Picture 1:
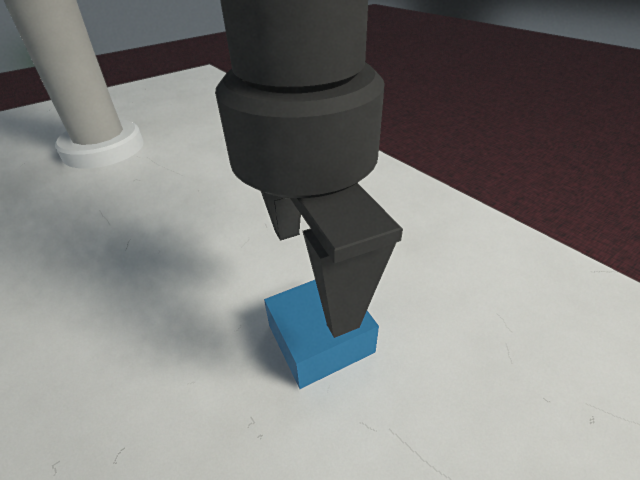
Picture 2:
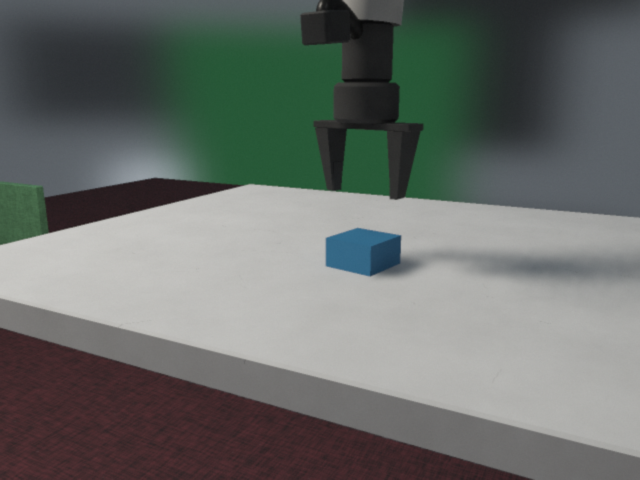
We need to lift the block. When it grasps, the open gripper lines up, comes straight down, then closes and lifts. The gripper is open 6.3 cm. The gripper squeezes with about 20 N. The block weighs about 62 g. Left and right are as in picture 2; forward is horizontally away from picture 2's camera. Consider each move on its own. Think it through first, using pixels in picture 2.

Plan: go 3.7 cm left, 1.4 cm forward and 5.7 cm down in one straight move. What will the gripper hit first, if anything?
Path of the gripper's tip: [364, 194] to [323, 250]
Height above the table: 6.5 cm to 0.8 cm
After 4.7 cm, a finger hits the block at [360, 239].
Answer: The block

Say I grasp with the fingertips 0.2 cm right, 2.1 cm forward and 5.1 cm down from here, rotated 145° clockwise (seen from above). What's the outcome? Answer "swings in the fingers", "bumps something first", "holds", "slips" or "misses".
Open fingertips: [331, 241] and [396, 243]
Their height above the table: 1.4 cm
Way in: clear.
The fingers overlap it by 1.3 cm from their tips.
They meet a corner or a slope.
That's too steep for friction to hold.
Answer: slips

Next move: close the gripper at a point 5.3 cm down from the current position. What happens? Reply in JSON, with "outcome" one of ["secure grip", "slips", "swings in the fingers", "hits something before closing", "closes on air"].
Open fingertips: [337, 244] and [391, 256]
Their height above the table: 1.2 cm
Way in: clear.
The fingers overlap it by 1.5 cm from their tips.
Width at the pads: 4.9 cm
Once gripped, the pads press on it head-on.
Weight: about 62 g
Center of mass: [363, 250], 0.5 cm horizontally from the middle of where it's gripped
The pads can hold that.
Answer: {"outcome": "secure grip"}

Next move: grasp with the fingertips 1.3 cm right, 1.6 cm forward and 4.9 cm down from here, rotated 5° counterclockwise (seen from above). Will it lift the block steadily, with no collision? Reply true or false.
Open fingertips: [347, 236] and [404, 246]
Their height above the table: 1.7 cm
Way in: clear.
The fingers overlap it by 1.1 cm from their tips.
Width at the pads: 4.9 cm
Once gripped, the pads press on it head-on.
Weight: about 62 g
Center of mass: [363, 250], 2.4 cm horizontally from the middle of where it's gripped
The pads can hold that.
Answer: true

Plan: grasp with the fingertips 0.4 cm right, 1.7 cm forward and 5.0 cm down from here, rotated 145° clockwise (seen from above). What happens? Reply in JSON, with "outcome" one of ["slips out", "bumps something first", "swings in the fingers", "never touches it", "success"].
Open fingertips: [333, 241] and [398, 243]
Their height above the table: 1.5 cm
Way in: clear.
The fingers overlap it by 1.2 cm from their tips.
They meet a corner or a slope.
That's too steep for friction to hold.
Answer: {"outcome": "slips out"}

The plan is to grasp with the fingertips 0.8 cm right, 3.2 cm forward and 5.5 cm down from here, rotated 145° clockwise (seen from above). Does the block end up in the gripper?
Open fingertips: [336, 242] and [400, 244]
Their height above the table: 1.1 cm
Way in: clear.
The fingers overlap it by 1.7 cm from their tips.
They meet a corner or a slope.
That's too steep for friction to hold.
Answer: No.
